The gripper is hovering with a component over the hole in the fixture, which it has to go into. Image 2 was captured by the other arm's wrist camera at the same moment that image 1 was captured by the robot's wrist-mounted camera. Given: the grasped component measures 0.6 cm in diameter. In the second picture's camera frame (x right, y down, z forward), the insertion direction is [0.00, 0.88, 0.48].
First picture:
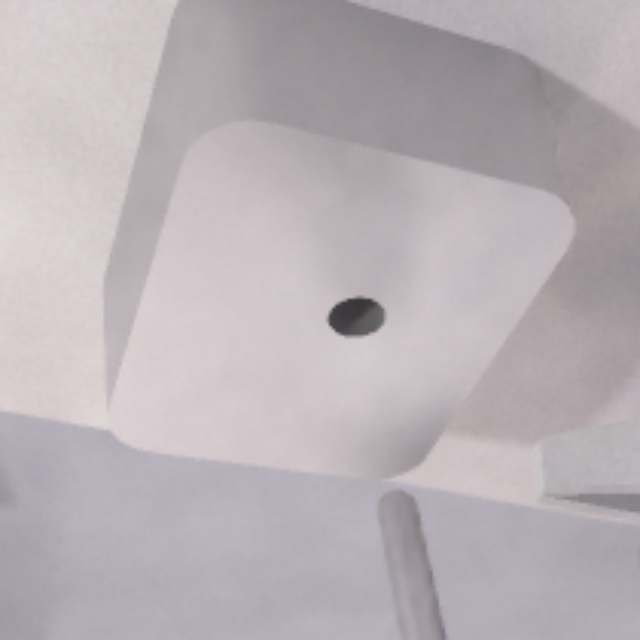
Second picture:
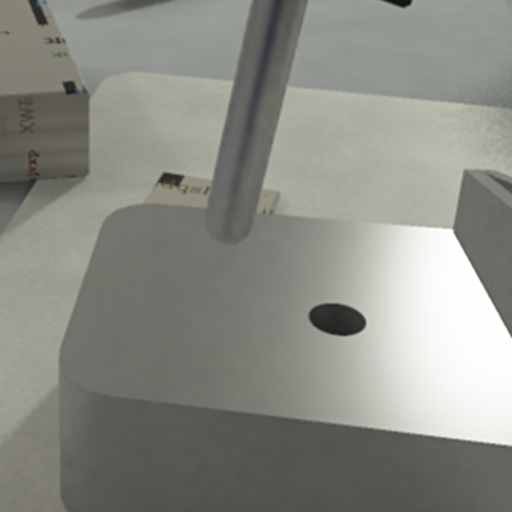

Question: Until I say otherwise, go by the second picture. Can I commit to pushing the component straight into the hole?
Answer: Not yet. Tilt the component's tail end 7° left, pivoting on its tip. Move the component 15.4 mm right and 10.1 mm away from the camera. Then slide it straight in.
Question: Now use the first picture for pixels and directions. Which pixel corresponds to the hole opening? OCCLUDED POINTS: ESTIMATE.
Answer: (357, 317)
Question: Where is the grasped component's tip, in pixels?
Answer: (394, 494)
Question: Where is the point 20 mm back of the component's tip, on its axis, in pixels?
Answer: (417, 610)
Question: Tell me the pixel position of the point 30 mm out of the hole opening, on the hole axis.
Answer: (382, 510)
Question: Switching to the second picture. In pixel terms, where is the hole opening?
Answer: (337, 319)
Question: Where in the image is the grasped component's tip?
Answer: (223, 240)
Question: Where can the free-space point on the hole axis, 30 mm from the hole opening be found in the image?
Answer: (365, 118)
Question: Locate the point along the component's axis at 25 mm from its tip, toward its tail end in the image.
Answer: (267, 53)
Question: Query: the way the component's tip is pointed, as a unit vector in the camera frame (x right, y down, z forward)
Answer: [-0.12, 0.86, 0.49]
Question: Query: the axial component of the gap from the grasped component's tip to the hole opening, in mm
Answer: 16.3 mm
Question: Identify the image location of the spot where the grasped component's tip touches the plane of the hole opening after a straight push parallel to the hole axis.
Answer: (215, 347)
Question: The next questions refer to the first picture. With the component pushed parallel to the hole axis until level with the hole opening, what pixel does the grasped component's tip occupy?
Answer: (381, 400)
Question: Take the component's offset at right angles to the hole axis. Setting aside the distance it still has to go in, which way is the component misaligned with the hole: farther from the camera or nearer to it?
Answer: Farther
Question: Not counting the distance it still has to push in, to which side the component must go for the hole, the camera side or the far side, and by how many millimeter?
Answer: To the camera side, 18.3 mm.
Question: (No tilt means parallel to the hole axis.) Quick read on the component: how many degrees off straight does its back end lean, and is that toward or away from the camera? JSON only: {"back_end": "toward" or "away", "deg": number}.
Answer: {"back_end": "toward", "deg": 7}
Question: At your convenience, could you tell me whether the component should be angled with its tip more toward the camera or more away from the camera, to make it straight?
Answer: Toward
